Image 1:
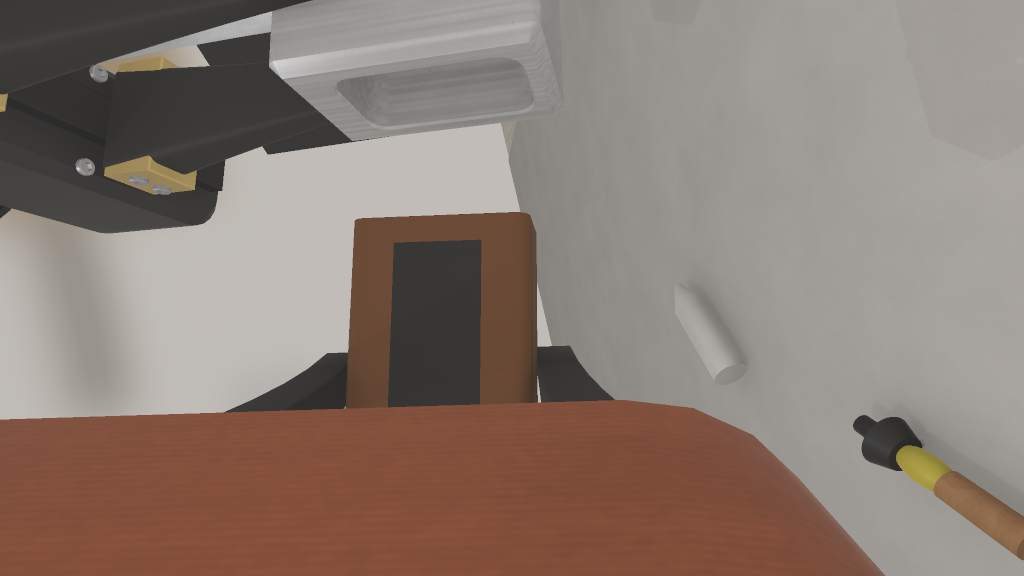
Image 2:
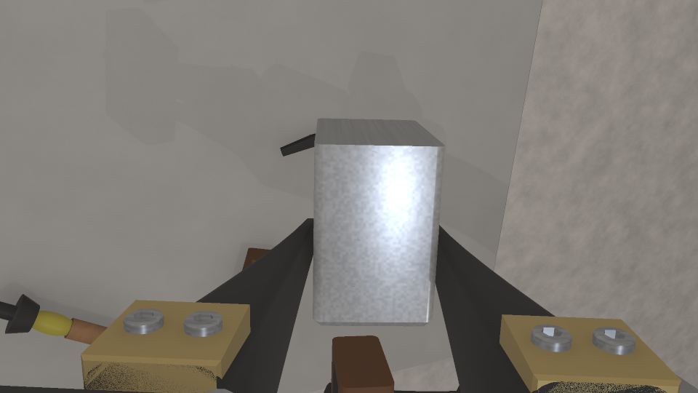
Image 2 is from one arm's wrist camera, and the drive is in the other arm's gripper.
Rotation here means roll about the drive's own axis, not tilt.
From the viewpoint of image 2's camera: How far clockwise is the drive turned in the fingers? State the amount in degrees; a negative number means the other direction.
8
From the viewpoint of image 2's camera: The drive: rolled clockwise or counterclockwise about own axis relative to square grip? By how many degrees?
Clockwise, 8 degrees
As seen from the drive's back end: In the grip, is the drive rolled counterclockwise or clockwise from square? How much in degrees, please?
Counterclockwise, 8 degrees
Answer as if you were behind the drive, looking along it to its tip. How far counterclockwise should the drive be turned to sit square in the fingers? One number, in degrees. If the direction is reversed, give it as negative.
-8
